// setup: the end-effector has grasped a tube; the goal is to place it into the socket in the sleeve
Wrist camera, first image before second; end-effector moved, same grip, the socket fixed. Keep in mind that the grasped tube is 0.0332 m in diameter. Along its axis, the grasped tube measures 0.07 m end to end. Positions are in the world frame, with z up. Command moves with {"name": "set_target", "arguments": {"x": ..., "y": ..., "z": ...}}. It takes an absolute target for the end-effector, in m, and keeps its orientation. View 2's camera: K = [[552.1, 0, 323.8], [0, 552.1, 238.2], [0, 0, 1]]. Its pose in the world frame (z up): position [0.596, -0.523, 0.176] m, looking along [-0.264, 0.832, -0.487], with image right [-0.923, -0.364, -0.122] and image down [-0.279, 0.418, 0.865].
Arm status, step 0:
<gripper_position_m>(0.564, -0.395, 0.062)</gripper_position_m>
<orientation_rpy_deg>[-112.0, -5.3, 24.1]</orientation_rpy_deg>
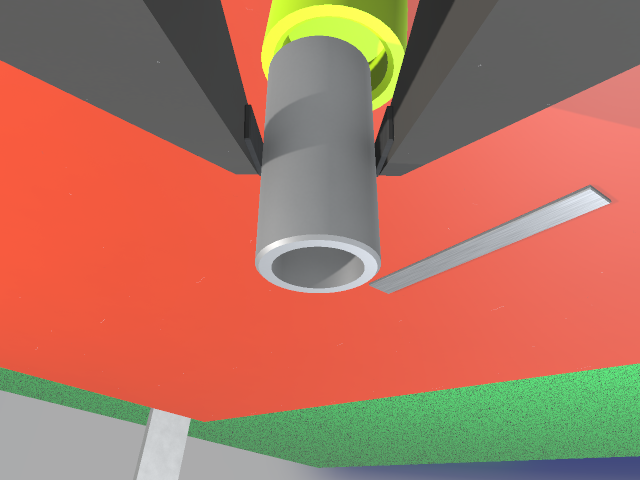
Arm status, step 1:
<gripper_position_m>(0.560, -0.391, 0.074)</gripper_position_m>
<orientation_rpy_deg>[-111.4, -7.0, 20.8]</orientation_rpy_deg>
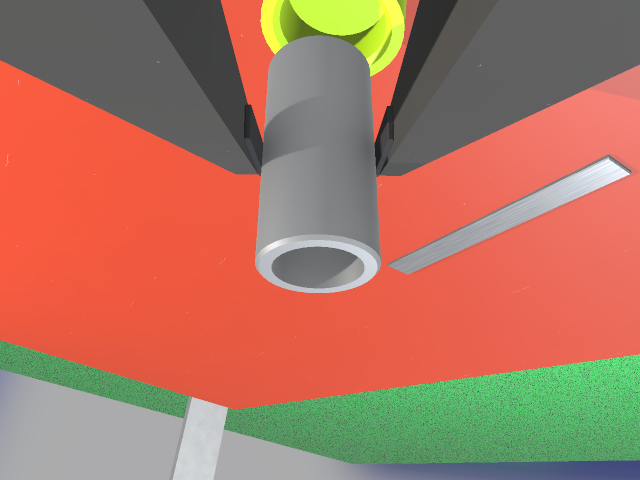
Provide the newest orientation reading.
[-111.4, -7.0, 20.8]

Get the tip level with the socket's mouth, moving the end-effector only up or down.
{"name": "set_target", "arguments": {"x": 0.560, "y": -0.391, "z": 0.060}}

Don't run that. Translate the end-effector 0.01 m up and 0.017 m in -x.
{"name": "set_target", "arguments": {"x": 0.543, "y": -0.391, "z": 0.084}}

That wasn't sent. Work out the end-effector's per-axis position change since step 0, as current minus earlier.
(-0.004, 0.004, 0.012)

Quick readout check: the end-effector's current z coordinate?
0.074 m
